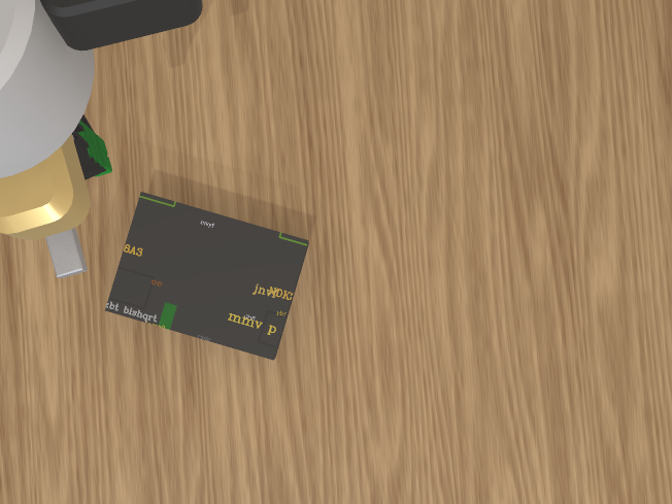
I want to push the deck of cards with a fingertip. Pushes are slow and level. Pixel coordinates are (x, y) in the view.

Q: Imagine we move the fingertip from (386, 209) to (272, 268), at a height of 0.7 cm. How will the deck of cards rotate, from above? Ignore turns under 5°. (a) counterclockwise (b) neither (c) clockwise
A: b
